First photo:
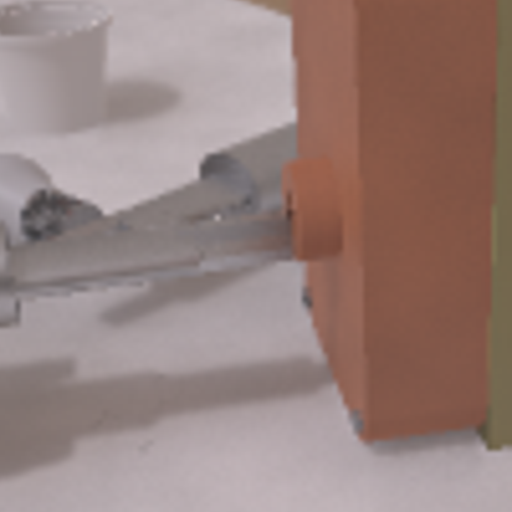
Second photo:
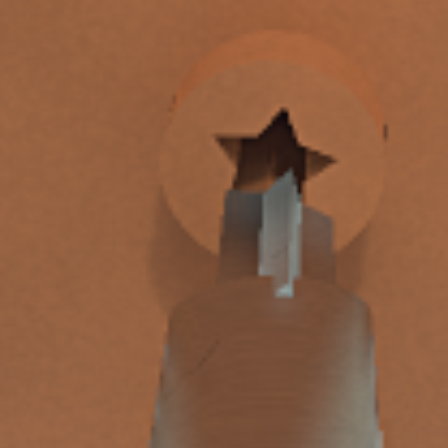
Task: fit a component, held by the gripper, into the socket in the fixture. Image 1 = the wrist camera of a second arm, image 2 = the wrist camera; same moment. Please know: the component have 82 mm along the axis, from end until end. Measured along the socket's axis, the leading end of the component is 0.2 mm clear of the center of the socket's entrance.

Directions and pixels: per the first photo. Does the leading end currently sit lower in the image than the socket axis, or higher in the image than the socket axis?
lower

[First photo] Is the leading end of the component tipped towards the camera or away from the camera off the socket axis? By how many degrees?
1.1° away

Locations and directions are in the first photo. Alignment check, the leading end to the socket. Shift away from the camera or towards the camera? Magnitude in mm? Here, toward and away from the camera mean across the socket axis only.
2.1 mm towards

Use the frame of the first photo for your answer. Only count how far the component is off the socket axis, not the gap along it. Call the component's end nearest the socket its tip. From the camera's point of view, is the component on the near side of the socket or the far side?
The far side.
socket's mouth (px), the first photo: [290, 212]
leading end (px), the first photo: [290, 234]
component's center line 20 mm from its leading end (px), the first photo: [178, 249]
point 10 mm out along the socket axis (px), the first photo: [234, 218]
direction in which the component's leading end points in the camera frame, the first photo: [0.97, -0.16, 0.19]
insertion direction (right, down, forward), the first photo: [0.98, -0.13, 0.18]
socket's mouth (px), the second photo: [272, 166]
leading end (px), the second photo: [275, 218]
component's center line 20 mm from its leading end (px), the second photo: [269, 340]
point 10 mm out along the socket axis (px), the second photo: [265, 218]
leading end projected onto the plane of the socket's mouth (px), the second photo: [275, 217]
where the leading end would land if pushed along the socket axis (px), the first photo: [291, 234]
